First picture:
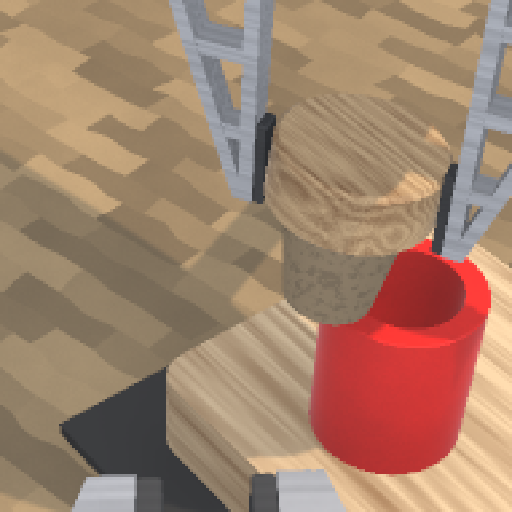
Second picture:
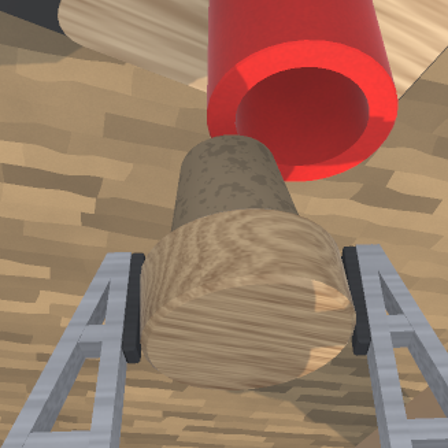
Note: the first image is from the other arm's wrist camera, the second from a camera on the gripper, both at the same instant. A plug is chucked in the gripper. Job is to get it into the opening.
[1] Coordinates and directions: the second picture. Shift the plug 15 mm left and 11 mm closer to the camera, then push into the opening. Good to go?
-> Not yet. That move goes the wrong way. Swing the plug's rear end 5.0° left and 2.1° farther from the camera, pivoting on its tip. Shift the plug 15 mm right and 11 mm closer to the camera. Then slide it straight in.
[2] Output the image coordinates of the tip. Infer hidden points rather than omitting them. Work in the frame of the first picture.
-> (327, 293)
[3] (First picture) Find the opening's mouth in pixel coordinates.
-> (407, 287)
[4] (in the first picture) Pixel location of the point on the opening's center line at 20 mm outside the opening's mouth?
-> (419, 217)
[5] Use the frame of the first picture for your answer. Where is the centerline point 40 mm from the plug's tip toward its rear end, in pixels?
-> (364, 143)
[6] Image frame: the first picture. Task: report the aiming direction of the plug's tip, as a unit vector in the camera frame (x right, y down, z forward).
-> [-0.12, 0.69, 0.71]
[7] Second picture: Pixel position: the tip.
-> (228, 170)
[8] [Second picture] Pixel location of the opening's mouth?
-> (302, 120)
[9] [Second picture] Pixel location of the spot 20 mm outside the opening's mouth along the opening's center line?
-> (311, 199)
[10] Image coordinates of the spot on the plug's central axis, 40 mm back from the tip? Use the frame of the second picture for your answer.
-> (250, 341)
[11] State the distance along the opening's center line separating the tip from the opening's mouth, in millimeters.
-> 2 mm
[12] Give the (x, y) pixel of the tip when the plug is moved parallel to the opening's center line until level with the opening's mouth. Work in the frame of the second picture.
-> (228, 162)
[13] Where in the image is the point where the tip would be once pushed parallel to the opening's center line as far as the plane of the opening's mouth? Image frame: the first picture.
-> (326, 300)
